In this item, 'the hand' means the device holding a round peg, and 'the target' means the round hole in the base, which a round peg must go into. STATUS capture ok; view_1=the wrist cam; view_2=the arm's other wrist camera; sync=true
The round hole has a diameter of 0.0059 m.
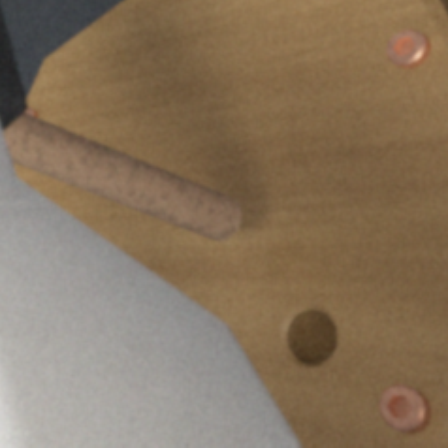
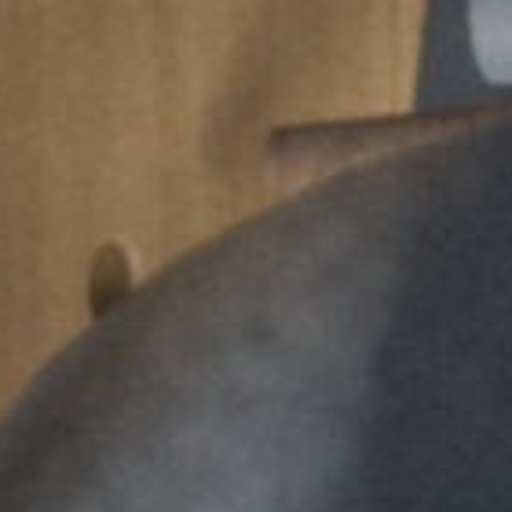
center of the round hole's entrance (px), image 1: [308, 335]
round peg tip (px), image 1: [221, 218]
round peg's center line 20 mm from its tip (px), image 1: [91, 166]
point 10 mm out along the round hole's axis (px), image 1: [245, 309]
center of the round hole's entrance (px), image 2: [115, 285]
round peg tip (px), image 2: [281, 162]
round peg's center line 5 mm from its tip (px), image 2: [346, 155]
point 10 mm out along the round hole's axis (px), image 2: [260, 275]
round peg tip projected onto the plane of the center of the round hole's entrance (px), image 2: [198, 167]
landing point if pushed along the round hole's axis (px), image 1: [258, 234]

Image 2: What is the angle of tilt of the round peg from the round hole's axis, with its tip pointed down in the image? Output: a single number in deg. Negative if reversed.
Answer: 2

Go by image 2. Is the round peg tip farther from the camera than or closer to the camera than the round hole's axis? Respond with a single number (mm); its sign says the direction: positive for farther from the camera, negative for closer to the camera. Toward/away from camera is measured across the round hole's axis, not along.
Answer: 11

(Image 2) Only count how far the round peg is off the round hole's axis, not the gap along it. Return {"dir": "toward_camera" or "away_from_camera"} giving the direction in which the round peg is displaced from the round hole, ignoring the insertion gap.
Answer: {"dir": "away_from_camera"}

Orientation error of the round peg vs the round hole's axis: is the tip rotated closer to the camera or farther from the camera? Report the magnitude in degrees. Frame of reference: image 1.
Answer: 1° closer
